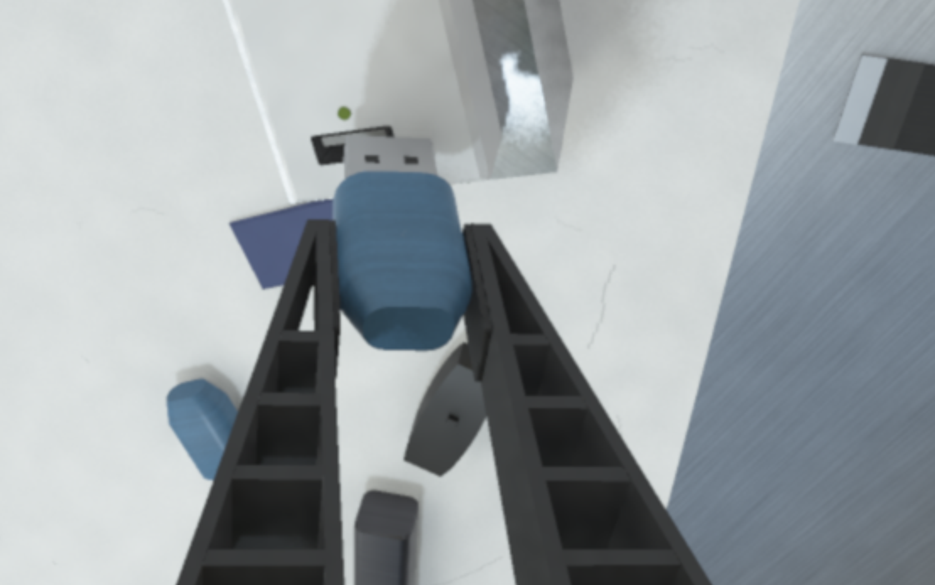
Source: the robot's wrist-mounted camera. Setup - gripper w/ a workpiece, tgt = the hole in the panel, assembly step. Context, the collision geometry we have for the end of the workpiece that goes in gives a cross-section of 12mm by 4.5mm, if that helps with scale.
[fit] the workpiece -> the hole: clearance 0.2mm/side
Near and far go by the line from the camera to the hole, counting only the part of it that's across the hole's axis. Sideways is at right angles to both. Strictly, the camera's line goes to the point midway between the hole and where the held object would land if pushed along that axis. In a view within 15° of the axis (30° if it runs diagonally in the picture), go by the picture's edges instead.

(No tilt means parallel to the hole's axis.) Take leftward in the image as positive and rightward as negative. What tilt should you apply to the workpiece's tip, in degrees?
-17°
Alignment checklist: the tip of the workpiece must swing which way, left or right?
right
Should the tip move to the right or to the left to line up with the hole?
left
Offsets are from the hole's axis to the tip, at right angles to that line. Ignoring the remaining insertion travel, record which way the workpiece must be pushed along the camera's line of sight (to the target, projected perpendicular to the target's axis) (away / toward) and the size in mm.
Away, 3.6 mm
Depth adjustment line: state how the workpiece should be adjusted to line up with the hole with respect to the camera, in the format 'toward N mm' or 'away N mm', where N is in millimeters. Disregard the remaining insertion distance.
away 3.6 mm
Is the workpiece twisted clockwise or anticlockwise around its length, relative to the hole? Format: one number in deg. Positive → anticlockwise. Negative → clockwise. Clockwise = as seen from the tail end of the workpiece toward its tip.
-20
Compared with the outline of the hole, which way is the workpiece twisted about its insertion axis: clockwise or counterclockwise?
It's twisted clockwise.
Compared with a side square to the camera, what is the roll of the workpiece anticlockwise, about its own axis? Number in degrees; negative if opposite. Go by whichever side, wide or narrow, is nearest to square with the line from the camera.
-11
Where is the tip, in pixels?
[387, 149]
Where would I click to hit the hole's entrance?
[354, 145]
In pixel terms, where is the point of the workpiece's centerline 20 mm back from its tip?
[398, 240]
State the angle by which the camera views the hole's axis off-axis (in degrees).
31
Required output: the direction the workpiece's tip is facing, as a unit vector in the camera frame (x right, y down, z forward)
[-0.05, -0.62, 0.79]
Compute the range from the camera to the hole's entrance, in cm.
15.4 cm
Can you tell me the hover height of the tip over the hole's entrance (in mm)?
2.9
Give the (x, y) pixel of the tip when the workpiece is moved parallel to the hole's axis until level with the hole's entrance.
[391, 140]
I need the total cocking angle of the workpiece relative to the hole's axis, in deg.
17
